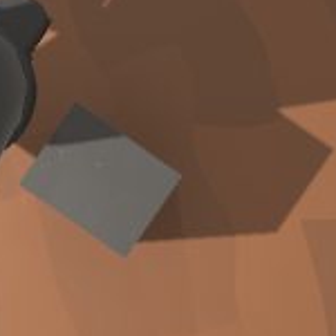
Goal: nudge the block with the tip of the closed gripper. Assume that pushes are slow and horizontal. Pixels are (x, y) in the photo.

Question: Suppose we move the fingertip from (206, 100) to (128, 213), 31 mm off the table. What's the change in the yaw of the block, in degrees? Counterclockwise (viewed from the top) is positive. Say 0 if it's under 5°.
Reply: -57
